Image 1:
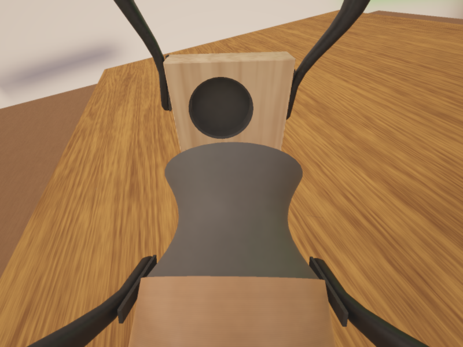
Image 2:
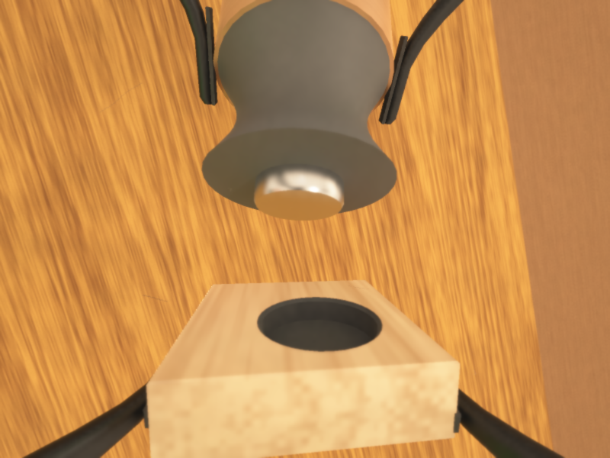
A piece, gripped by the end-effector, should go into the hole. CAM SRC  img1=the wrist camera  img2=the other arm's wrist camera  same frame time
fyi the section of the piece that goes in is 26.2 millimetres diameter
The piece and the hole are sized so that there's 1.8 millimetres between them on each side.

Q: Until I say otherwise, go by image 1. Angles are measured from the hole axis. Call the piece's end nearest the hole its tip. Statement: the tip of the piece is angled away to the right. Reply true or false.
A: true
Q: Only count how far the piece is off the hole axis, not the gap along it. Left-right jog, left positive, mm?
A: 3 mm
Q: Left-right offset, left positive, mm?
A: -3 mm
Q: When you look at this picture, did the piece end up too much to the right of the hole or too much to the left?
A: right
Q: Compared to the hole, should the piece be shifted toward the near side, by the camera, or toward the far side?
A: Toward the near side, 13 mm.
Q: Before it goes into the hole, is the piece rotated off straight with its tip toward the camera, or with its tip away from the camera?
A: It's rotated with its tip toward the camera.
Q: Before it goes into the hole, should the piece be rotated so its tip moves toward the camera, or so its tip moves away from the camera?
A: It should be rotated so its tip moves away from the camera.
